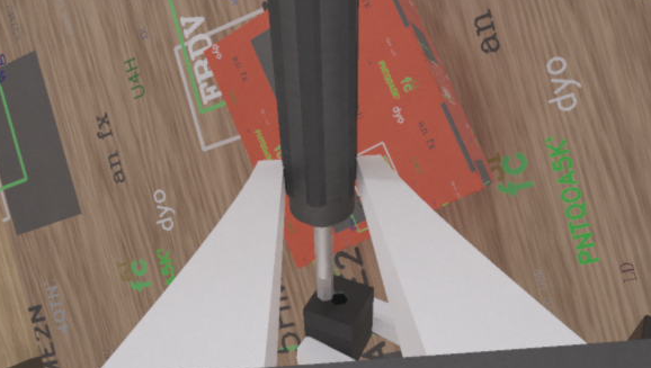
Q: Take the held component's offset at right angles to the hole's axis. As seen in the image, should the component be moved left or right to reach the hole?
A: Right
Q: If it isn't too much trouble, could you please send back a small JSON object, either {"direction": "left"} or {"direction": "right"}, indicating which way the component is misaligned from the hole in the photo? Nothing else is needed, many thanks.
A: {"direction": "left"}
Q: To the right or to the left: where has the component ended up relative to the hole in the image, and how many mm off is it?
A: To the left, 4.2 mm
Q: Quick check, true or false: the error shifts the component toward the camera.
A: True
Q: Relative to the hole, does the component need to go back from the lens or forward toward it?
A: Back from the lens, 1.5 mm.
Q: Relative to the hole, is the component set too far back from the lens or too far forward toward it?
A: Too far forward toward the lens, 1.5 mm.
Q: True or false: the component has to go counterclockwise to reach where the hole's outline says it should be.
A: False.
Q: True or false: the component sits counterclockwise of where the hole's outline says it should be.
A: True.
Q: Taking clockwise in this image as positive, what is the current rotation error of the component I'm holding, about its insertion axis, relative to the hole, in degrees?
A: -11°
